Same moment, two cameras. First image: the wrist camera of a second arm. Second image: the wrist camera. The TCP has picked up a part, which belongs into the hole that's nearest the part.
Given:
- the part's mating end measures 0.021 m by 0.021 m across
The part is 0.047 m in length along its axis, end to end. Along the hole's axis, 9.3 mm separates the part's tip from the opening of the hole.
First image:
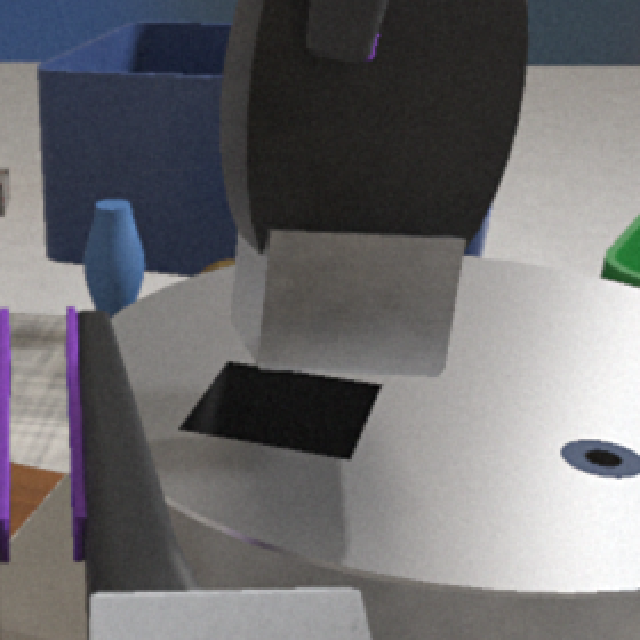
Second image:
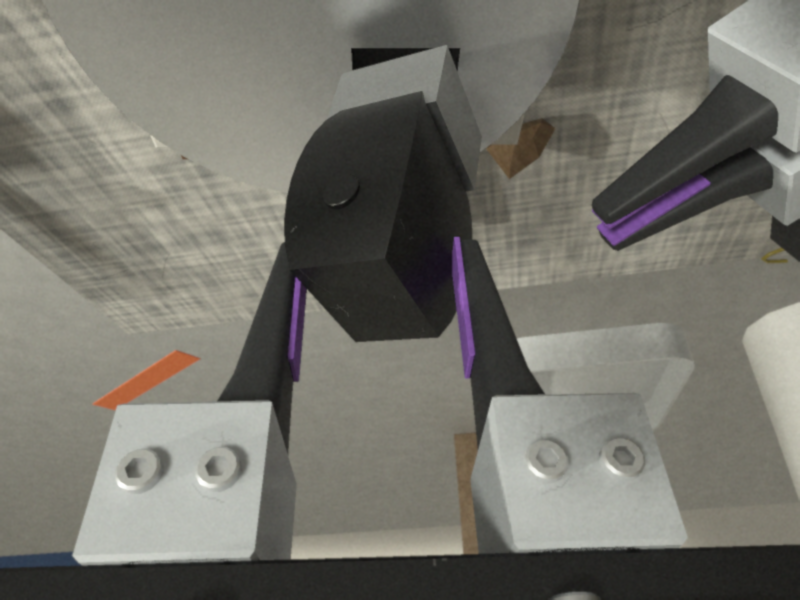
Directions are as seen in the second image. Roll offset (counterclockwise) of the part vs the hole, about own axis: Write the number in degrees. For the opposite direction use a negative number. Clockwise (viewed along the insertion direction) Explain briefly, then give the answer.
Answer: Across its leading end, its midline runs from (369, 113) to (463, 91)
Matched to the hole, that would run from (364, 96) to (465, 109)
So it's rolled about 24° counterclockwise
Final answer: 24
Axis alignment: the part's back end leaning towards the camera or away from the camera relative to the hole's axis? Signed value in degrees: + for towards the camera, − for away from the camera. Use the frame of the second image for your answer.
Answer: 1
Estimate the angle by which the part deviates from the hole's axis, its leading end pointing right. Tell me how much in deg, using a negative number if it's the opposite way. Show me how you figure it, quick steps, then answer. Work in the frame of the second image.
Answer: Leading end at (414, 102)
30 mm back along its center line: (387, 221)
If it were straight, that would be at (422, 224)
The difference has a component of 34.9 px left
At about 5.95 px/mm, that's 34.9 / 5.95 = 5.9 mm
Its back end leans asin(5.9 / 30) = 11° that way, so its leading end points right
Final answer: 11
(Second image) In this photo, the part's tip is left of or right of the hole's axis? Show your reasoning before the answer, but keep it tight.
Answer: Leading end at (414, 102), hole at (404, 93)
Gap along the axis ≈ 9.3 mm
Pushed straight in, it lands at (412, 71)
Its miss has a component of 9.6 px right
Scale that way ≈ 4.87 px/mm
Offset = 9.6 / 4.87 = 2.0 mm
Final answer: Right
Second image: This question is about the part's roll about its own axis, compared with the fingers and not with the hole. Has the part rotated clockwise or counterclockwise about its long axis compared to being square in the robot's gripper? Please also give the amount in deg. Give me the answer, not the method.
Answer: Counterclockwise, 24°
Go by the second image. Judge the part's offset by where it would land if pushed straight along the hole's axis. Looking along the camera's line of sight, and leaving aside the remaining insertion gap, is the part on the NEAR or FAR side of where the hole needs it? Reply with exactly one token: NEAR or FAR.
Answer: NEAR
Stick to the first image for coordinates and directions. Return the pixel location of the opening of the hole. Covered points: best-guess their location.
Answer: (283, 406)
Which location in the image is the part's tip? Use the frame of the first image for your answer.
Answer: (328, 351)
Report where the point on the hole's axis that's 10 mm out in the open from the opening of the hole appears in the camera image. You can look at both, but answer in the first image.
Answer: (288, 334)
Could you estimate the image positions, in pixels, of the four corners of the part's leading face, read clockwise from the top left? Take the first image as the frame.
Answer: (233, 328), (386, 335), (437, 376), (260, 369)
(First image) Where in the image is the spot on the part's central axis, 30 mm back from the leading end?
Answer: (360, 90)
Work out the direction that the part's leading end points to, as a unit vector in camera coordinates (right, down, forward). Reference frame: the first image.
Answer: [-0.05, 0.95, 0.32]
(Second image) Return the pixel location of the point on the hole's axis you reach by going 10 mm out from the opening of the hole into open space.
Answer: (406, 126)
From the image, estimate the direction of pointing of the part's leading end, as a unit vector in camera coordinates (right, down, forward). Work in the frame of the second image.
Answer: [0.17, -0.84, 0.51]
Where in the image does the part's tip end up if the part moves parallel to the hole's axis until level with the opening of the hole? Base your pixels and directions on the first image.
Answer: (322, 418)
